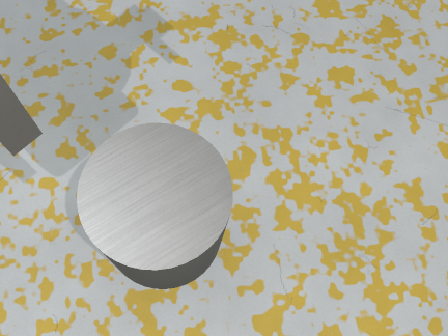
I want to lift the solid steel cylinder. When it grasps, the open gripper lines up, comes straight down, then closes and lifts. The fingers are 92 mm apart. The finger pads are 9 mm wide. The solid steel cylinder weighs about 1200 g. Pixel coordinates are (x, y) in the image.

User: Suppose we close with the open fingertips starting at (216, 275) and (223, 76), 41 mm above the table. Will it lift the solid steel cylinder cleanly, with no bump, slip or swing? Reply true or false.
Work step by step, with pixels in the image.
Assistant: Way in: clear.
The fingers overlap it by 17 mm from their tips.
They only catch its edge, so the first finger pushes it aside.
Answer: false
